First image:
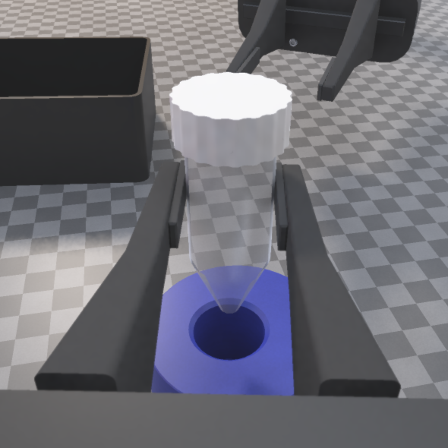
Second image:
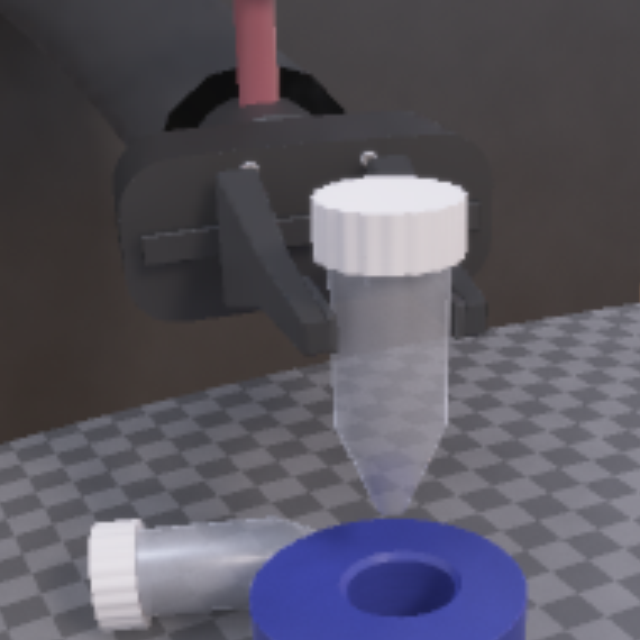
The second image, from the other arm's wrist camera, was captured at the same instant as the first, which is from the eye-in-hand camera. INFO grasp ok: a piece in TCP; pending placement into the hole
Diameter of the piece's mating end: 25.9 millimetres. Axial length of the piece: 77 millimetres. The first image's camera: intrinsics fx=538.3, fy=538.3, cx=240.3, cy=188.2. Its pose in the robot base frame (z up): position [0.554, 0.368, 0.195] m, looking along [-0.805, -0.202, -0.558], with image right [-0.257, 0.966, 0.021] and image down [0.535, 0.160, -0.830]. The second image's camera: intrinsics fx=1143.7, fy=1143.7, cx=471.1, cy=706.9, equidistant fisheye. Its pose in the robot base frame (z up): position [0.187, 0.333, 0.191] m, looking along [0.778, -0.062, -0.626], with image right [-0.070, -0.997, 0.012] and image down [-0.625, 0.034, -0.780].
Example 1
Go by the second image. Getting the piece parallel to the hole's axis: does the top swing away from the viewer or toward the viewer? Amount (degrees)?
Away, 2°
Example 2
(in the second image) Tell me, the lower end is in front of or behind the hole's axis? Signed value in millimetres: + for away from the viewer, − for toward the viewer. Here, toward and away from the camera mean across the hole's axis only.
5.8
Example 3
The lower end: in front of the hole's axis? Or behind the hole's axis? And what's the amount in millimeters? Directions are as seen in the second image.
Behind, 5.8 mm
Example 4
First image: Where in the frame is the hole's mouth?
(229, 327)
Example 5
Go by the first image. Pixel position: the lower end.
(229, 306)
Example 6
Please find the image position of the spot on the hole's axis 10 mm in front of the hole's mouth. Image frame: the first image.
(229, 308)
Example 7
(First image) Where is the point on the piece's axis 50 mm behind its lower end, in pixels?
(230, 181)
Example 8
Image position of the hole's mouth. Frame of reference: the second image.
(400, 582)
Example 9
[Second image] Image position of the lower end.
(391, 509)
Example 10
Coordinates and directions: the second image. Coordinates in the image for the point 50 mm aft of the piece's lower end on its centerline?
(389, 313)
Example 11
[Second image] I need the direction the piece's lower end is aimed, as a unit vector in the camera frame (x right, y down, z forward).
[-0.03, 0.76, 0.65]
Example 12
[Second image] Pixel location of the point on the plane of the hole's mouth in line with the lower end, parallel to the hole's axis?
(393, 570)
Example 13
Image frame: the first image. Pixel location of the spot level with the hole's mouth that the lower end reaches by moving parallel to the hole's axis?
(229, 340)
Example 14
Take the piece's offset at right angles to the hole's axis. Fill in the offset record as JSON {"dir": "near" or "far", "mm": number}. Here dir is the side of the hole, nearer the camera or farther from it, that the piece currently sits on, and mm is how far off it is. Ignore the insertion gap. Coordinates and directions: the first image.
{"dir": "near", "mm": 6.0}
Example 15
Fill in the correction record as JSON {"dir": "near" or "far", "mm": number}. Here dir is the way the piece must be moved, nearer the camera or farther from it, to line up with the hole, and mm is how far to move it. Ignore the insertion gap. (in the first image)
{"dir": "far", "mm": 6.0}
